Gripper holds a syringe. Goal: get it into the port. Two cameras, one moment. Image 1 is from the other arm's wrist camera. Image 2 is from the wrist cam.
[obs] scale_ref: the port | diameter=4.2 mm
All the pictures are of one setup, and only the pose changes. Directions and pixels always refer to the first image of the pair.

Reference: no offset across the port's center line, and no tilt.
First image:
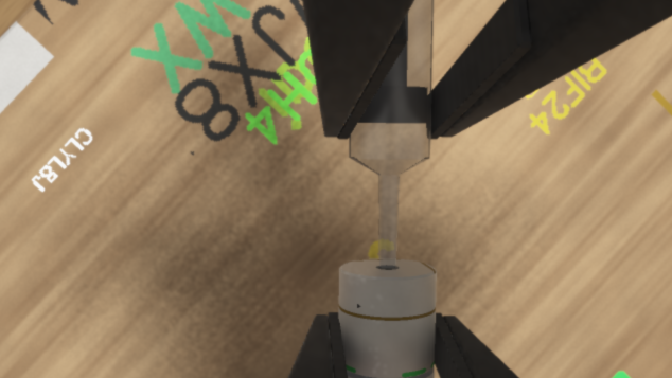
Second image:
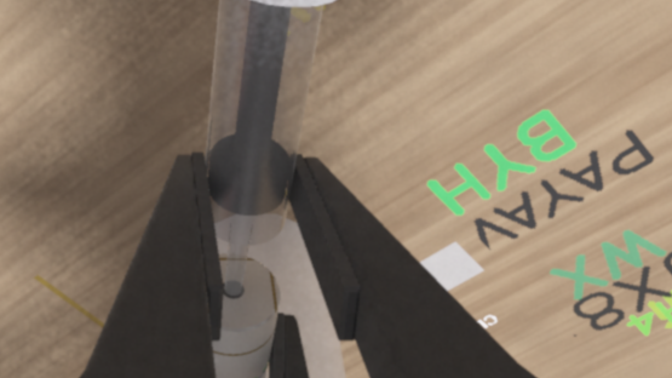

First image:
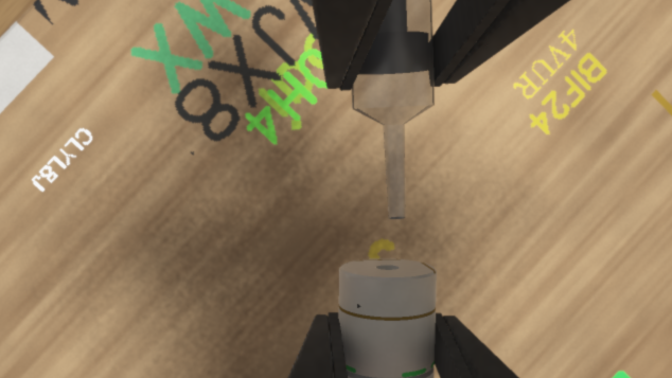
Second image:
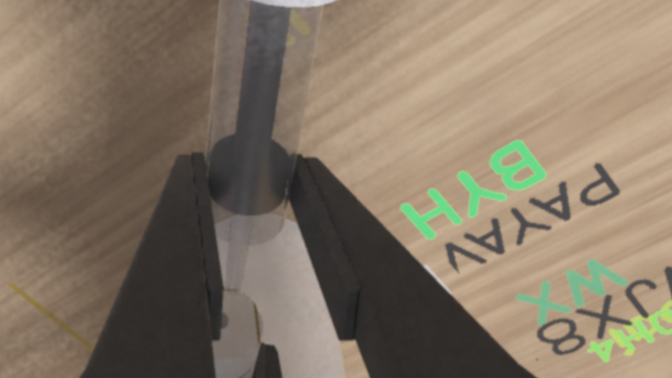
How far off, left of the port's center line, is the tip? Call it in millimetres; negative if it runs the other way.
-1.5
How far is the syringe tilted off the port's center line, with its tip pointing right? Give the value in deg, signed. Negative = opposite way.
3
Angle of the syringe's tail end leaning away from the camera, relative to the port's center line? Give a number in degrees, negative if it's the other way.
-1
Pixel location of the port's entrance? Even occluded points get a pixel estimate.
(387, 267)
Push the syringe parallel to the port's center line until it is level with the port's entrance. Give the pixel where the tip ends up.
(396, 267)

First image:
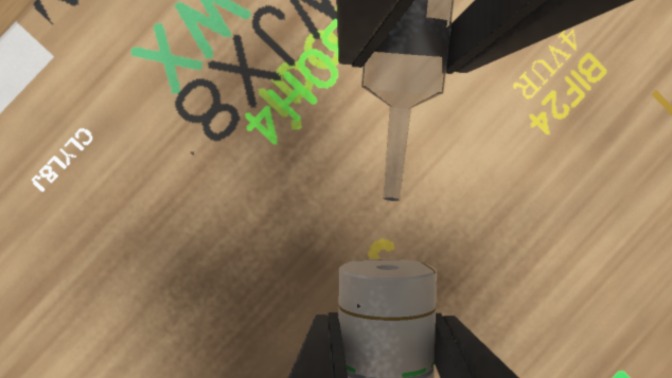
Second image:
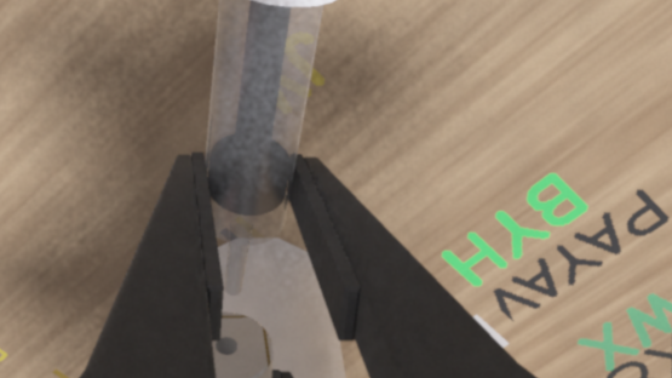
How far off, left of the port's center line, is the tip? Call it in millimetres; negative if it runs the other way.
-0.5
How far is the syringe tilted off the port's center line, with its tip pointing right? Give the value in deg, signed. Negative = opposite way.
-5
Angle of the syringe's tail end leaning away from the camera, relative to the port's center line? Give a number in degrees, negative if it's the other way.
-6
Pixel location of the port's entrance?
(387, 267)
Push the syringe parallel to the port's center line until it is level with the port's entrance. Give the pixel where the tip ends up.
(390, 264)

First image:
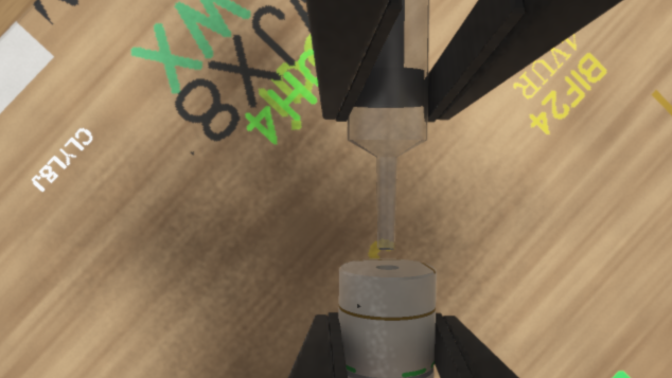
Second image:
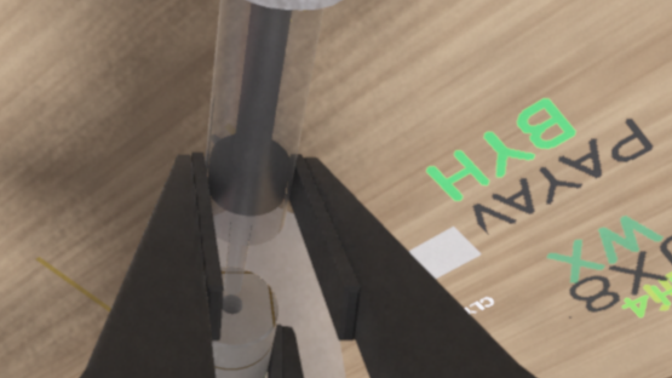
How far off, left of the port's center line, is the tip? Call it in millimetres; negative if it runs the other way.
0.3
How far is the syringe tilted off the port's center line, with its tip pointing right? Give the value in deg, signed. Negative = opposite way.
0
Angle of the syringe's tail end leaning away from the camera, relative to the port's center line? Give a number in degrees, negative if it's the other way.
2
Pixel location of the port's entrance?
(387, 267)
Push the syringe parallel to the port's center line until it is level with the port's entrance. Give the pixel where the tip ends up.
(385, 266)
